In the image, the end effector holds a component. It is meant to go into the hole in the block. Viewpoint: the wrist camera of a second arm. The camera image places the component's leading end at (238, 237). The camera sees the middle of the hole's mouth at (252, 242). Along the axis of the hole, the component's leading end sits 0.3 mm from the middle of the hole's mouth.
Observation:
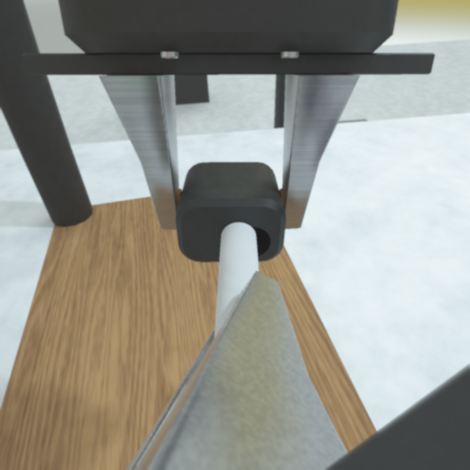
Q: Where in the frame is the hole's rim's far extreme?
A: (253, 257)

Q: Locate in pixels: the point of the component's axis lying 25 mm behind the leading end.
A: (238, 287)

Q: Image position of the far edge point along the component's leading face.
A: (239, 251)

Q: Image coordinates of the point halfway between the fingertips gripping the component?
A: (239, 313)

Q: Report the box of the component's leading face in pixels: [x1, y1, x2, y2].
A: [221, 222, 255, 251]

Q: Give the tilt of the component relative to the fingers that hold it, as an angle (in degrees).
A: 10°

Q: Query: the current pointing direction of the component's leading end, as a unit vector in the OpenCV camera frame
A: [0.01, -0.55, 0.83]

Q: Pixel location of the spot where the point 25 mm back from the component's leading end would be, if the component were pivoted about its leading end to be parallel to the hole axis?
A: (240, 287)

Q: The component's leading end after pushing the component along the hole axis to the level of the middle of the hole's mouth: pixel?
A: (238, 236)

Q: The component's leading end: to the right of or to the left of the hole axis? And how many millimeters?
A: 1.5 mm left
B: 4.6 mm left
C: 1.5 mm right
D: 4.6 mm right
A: B

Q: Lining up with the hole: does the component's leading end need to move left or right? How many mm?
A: Right, 4.6 mm

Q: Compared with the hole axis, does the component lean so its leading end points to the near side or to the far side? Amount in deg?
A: Near side, 1°

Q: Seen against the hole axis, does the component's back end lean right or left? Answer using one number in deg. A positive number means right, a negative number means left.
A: -1

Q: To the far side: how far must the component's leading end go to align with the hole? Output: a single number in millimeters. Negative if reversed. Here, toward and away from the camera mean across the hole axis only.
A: 2.7

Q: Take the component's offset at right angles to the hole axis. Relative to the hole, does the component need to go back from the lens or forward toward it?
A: Back from the lens, 2.7 mm.

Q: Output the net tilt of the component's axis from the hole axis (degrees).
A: 1°
